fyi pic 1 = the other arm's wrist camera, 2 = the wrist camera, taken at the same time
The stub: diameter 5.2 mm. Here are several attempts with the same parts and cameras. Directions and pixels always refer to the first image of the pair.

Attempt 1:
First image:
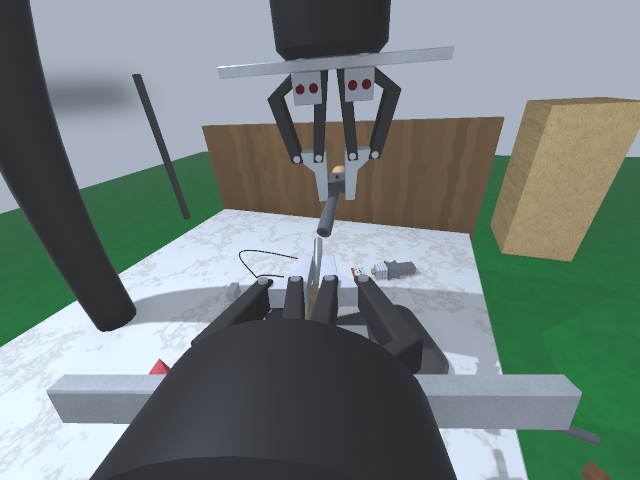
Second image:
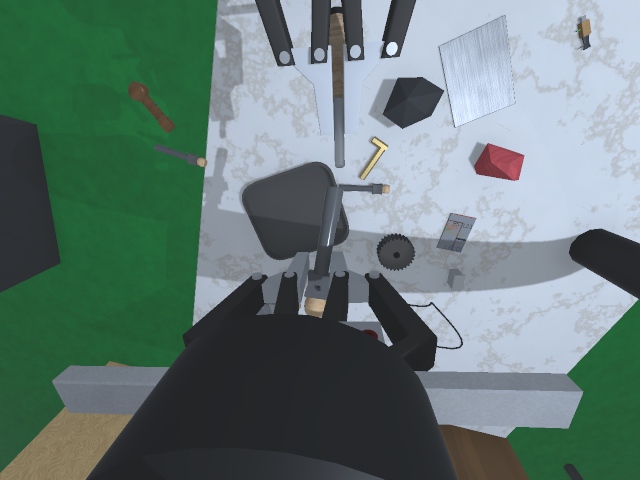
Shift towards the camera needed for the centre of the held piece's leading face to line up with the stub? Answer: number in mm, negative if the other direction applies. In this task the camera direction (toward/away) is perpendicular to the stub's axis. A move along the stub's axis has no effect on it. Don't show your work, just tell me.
+5.0
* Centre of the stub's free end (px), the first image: [318, 238]
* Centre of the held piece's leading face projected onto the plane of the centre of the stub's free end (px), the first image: [323, 244]

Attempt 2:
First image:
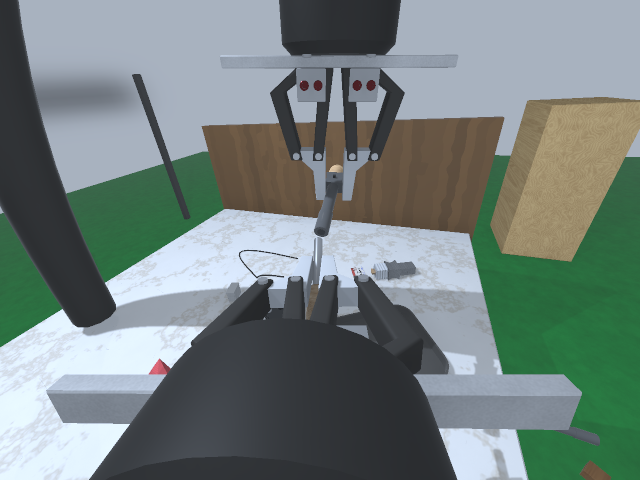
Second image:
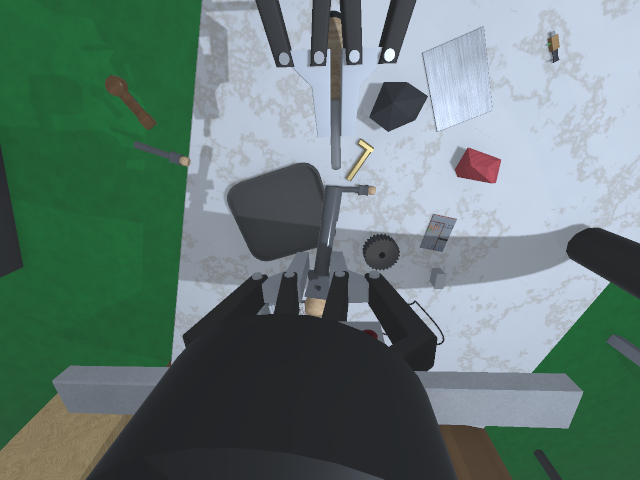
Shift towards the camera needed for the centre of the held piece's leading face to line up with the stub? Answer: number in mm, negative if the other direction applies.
+3.8
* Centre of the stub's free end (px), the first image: [318, 238]
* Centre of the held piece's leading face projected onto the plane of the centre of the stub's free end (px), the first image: [320, 242]

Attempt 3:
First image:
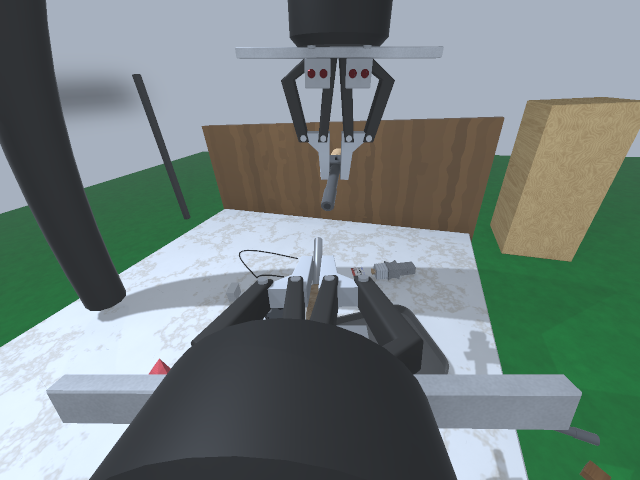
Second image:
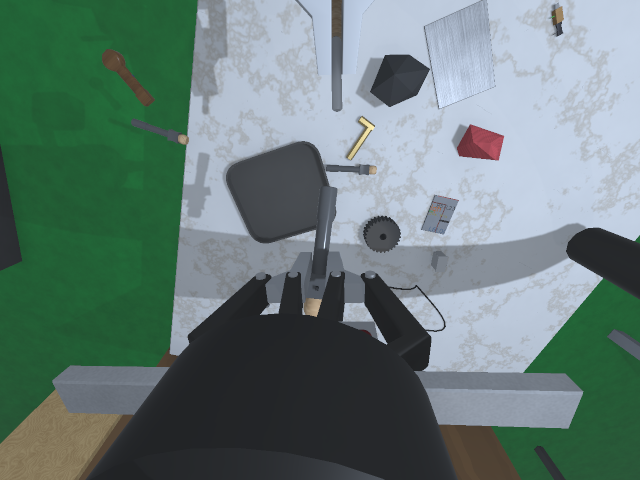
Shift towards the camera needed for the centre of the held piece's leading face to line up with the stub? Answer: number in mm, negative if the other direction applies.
+7.2
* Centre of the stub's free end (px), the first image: [318, 238]
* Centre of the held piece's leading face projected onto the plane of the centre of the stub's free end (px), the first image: [327, 246]

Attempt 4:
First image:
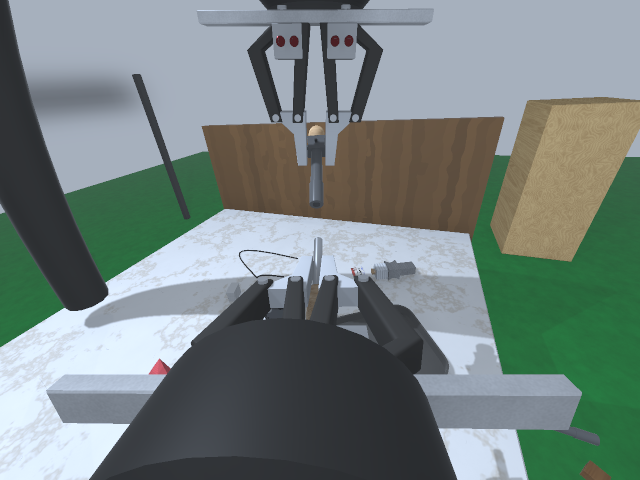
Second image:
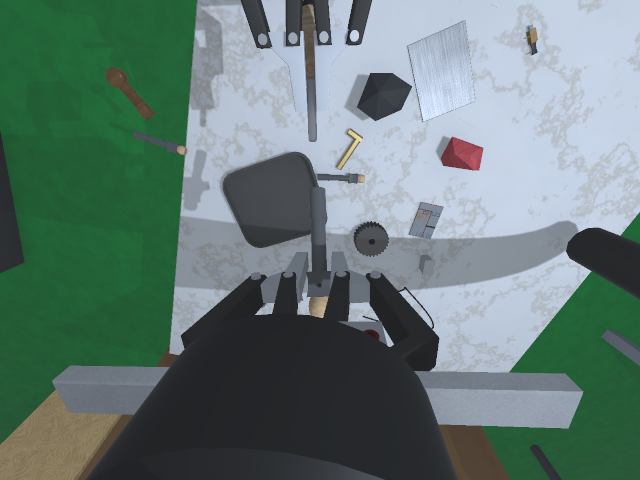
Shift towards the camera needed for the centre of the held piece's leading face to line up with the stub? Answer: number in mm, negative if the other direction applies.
-2.6
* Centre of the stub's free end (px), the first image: [318, 238]
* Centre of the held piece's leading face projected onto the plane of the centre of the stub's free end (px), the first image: [315, 236]

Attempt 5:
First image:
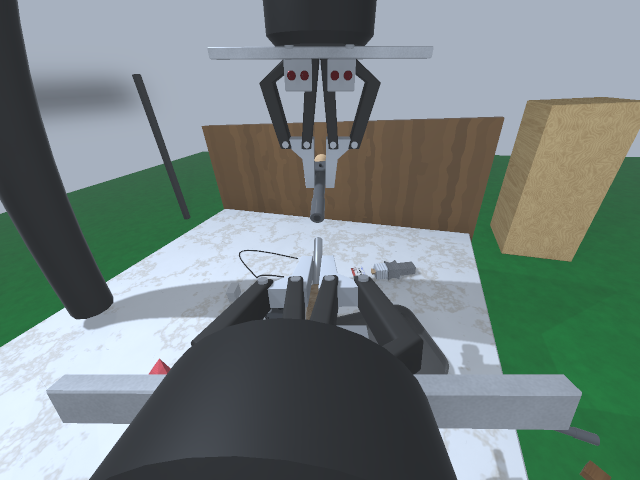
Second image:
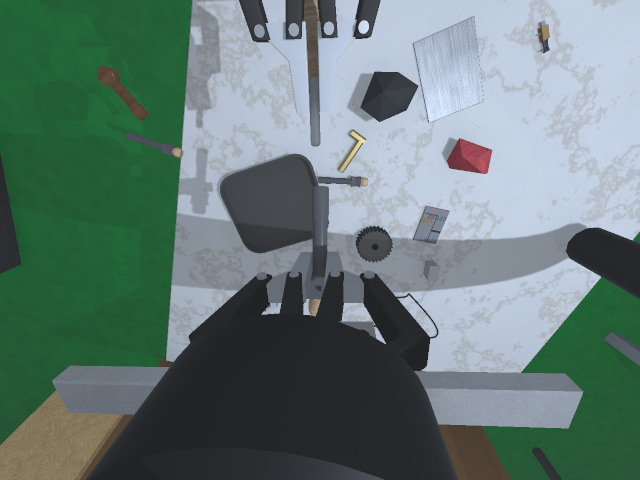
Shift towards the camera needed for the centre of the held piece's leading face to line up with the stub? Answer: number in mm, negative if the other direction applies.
+3.3
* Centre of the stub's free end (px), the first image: [318, 238]
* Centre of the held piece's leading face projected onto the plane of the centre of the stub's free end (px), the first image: [316, 242]

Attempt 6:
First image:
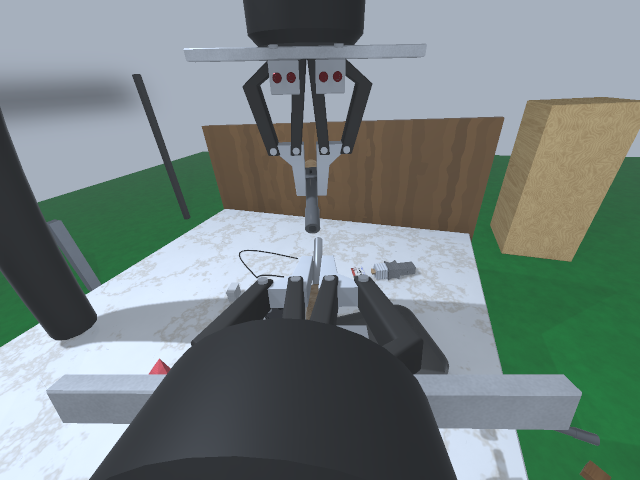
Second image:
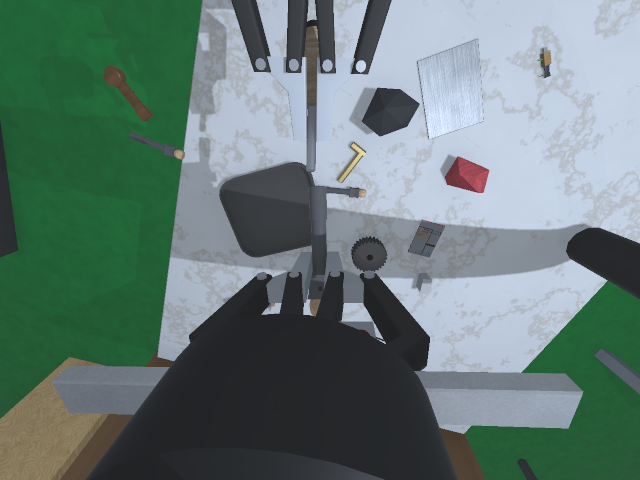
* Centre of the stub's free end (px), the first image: [318, 238]
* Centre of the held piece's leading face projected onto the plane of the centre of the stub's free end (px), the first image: [312, 238]
